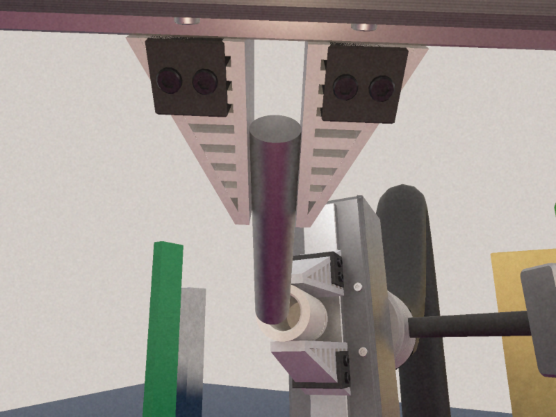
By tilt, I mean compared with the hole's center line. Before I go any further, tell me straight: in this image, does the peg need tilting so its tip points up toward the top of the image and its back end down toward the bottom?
Yes

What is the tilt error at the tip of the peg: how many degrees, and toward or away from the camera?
8° away from the camera
